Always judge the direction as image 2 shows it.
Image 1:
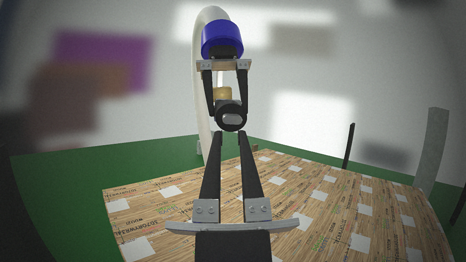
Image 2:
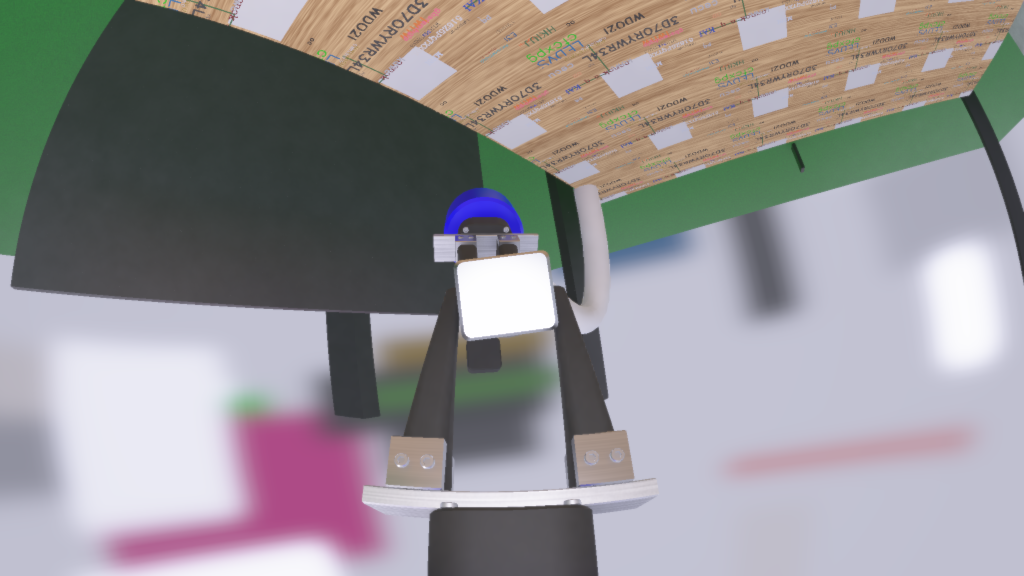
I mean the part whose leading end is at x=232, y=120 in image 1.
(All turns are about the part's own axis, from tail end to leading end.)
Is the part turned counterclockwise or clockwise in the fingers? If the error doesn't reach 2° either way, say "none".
Counterclockwise

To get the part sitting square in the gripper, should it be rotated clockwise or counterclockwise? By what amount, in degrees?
6.2° clockwise
